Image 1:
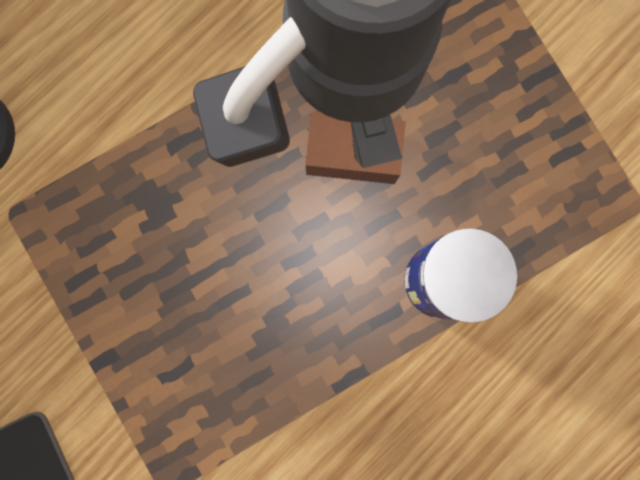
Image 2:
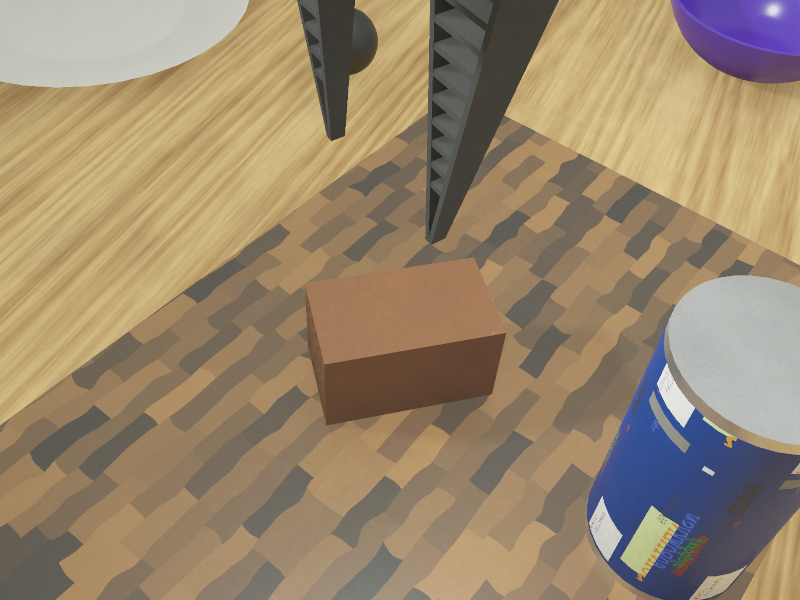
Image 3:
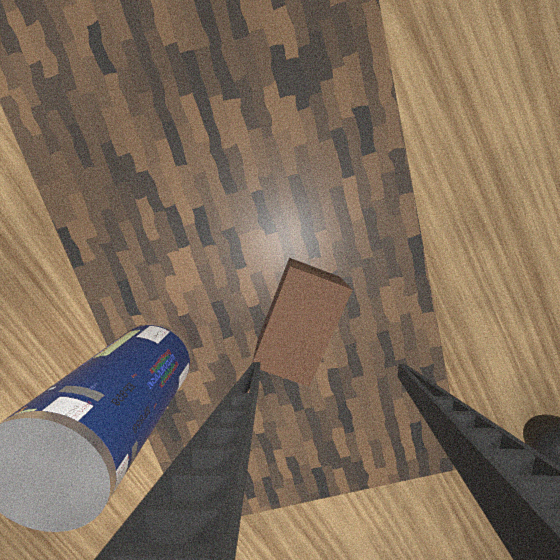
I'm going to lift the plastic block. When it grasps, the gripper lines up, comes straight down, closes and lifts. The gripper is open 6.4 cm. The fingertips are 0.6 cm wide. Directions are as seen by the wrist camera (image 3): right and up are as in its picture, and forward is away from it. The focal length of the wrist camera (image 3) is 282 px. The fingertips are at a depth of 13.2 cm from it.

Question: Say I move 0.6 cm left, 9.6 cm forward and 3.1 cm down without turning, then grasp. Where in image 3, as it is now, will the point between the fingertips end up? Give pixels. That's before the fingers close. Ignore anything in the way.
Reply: [300, 369]

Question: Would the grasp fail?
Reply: Yes.

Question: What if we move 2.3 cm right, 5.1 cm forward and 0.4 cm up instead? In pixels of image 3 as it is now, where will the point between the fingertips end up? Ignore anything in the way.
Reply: [351, 338]

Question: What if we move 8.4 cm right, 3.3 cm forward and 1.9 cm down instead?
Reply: [462, 383]
